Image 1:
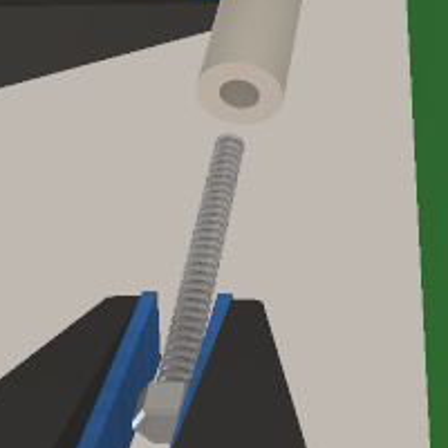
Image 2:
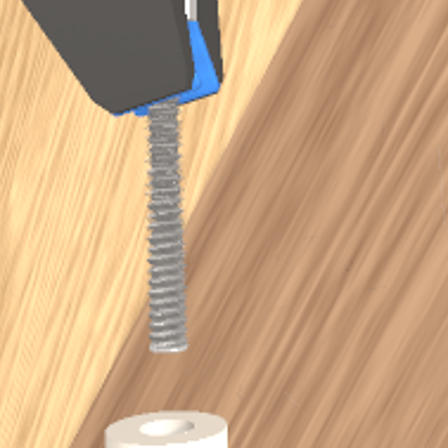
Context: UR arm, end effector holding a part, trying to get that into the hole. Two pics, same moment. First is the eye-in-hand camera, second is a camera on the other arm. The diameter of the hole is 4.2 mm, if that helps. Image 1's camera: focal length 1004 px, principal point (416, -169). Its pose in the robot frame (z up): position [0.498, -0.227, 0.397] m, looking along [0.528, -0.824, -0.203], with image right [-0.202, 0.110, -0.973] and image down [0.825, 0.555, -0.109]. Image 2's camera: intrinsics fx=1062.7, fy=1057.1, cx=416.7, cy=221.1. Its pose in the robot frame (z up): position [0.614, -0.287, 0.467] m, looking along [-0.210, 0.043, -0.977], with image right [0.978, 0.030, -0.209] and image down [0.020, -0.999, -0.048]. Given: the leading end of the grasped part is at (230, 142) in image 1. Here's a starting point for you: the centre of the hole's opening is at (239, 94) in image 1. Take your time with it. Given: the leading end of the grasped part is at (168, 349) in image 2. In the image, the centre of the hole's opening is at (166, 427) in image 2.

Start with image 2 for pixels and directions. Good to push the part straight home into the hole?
Yes. It's lined up and straight, so slide it straight in.
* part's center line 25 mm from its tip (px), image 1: (171, 399)
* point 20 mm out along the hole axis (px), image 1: (198, 268)
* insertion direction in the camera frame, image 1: [0.03, -0.53, 0.85]
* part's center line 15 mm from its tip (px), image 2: (164, 153)
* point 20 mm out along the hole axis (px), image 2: (160, 167)
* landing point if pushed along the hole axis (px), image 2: (170, 426)
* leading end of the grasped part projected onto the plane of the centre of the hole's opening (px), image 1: (241, 95)
